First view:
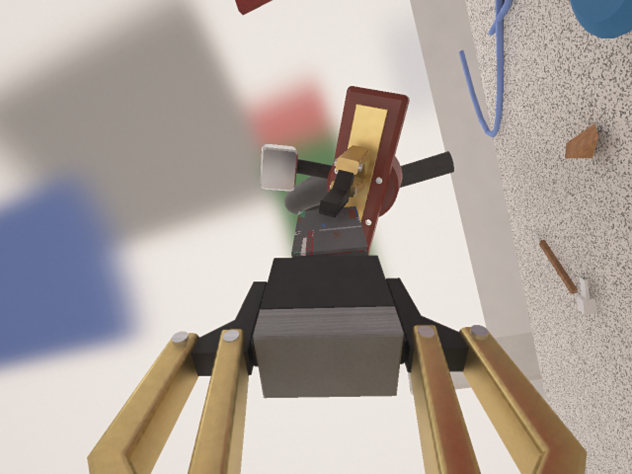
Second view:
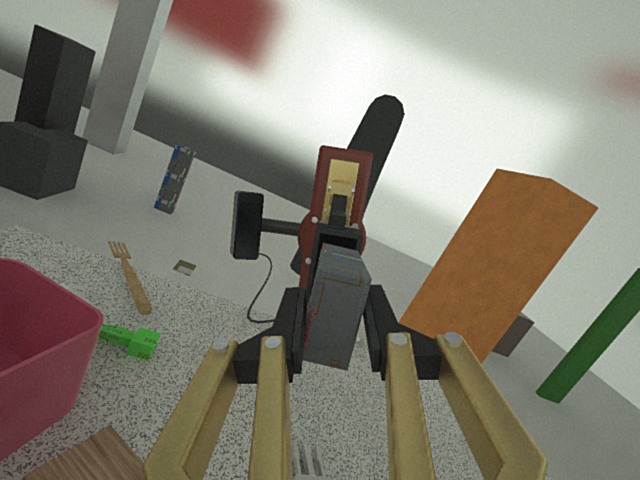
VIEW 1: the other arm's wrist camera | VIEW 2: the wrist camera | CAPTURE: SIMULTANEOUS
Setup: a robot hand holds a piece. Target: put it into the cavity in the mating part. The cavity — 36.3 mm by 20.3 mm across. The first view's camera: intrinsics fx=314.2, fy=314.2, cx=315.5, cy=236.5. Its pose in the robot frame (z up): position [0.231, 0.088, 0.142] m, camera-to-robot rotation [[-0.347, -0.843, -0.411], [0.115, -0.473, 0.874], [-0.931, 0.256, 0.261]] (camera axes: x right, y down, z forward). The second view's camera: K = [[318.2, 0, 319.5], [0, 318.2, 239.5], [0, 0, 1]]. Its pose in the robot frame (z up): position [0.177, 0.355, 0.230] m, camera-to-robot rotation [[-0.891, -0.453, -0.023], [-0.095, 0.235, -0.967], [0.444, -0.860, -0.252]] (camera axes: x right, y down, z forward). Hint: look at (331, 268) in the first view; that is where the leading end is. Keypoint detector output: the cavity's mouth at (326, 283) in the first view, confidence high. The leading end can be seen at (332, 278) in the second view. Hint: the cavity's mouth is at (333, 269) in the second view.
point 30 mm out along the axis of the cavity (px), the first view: (325, 248)
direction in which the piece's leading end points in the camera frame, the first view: [-0.01, 0.43, -0.90]
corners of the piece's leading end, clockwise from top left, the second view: (324, 244), (355, 252), (340, 311), (310, 304)
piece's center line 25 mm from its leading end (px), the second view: (333, 294)
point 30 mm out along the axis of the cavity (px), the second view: (332, 284)
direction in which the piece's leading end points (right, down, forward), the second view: [0.03, -0.14, 0.99]
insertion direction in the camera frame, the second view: [0.05, -0.14, 0.99]
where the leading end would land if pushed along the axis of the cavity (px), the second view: (332, 273)
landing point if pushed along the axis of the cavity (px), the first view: (332, 283)

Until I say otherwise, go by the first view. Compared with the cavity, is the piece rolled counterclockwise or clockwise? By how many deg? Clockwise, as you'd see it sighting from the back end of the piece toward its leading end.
4° clockwise

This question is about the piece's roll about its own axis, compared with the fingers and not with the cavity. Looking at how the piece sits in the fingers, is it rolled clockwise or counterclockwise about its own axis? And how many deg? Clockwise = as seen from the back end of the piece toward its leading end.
16° clockwise

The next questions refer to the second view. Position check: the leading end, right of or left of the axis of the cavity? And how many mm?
0.2 mm left
